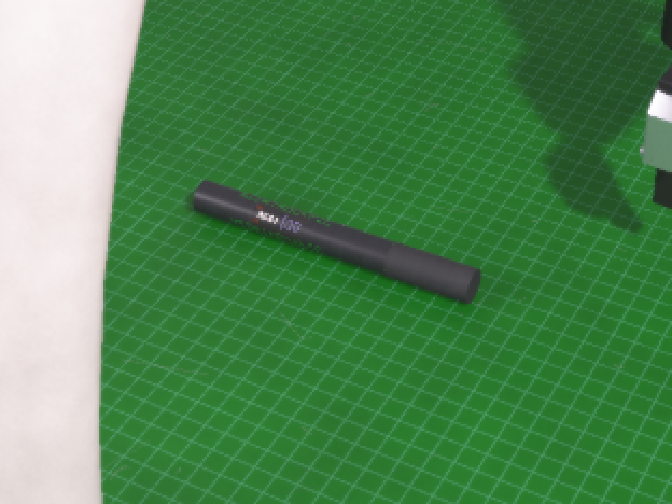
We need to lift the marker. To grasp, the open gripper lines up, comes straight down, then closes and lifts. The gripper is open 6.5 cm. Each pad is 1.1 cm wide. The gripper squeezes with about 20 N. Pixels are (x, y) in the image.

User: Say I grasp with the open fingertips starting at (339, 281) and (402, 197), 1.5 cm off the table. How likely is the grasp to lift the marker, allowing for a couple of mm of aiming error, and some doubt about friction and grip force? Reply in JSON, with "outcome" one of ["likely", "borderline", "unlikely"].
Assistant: {"outcome": "unlikely"}
